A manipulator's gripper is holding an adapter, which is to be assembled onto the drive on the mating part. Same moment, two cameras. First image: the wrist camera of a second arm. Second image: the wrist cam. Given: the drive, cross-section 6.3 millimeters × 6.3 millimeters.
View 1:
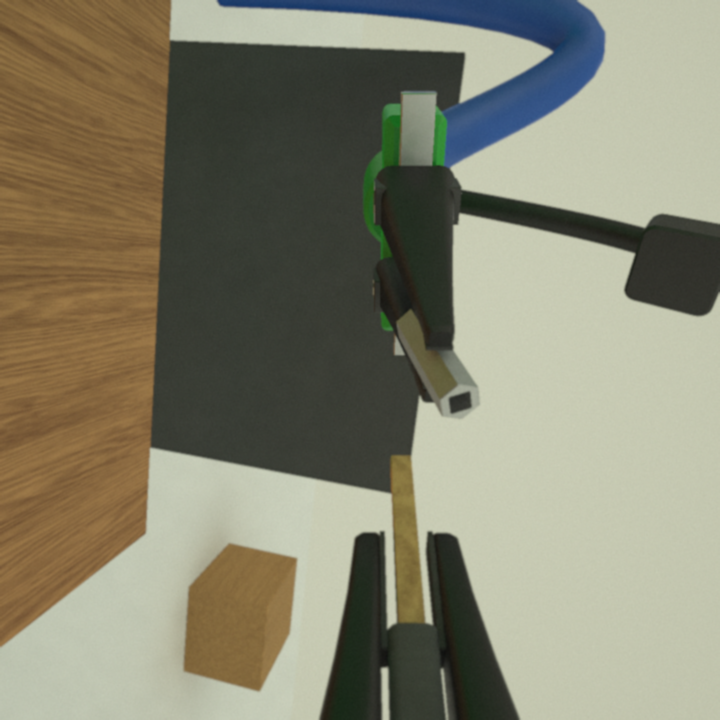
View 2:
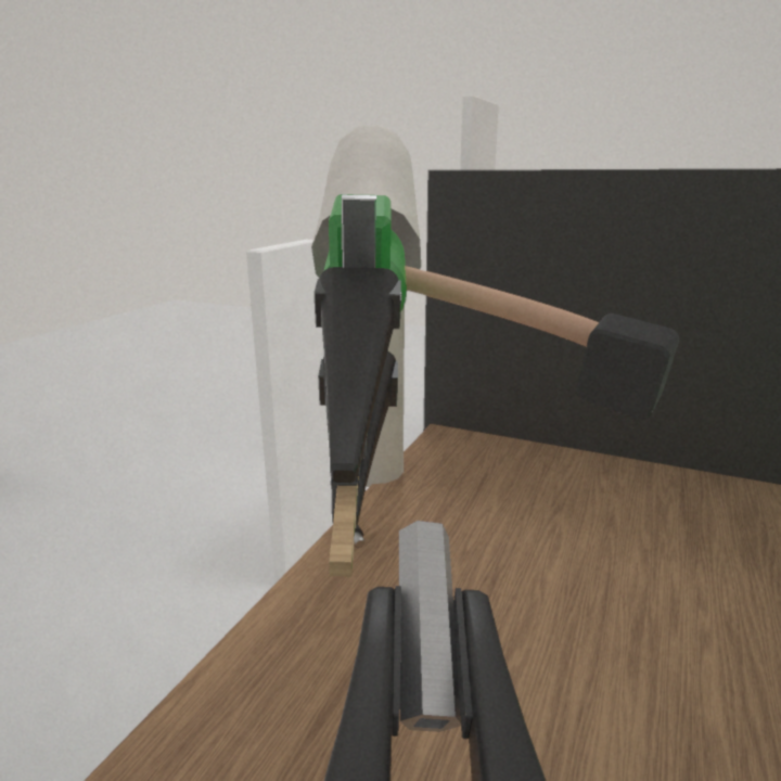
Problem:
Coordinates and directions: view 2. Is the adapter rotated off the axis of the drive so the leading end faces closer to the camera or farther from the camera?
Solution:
closer

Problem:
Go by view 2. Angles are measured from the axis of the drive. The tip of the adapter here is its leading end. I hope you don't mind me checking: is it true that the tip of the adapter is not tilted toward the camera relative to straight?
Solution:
No

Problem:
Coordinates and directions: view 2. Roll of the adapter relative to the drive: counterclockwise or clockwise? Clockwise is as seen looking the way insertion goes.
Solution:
clockwise

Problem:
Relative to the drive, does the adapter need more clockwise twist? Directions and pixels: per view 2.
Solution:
No.

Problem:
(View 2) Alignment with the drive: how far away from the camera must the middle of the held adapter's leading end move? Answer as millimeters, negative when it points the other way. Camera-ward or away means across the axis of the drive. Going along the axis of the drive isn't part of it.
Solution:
+16.5

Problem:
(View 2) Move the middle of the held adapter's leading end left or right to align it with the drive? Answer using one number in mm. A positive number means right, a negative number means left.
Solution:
-22.8
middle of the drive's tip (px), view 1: (400, 463)
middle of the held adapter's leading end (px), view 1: (460, 402)
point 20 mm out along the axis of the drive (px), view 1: (398, 421)
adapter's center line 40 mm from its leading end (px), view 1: (418, 333)
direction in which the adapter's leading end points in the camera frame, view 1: [0.22, 0.54, -0.81]
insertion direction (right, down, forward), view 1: [-0.02, 0.56, -0.83]
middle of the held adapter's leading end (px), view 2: (424, 533)
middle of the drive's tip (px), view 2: (340, 569)
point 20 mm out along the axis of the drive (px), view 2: (334, 631)
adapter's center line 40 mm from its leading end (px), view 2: (430, 694)
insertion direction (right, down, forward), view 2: [0.00, -0.54, 0.84]
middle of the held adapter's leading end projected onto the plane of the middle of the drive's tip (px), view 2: (423, 528)
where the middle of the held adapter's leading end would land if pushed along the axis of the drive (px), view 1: (461, 406)
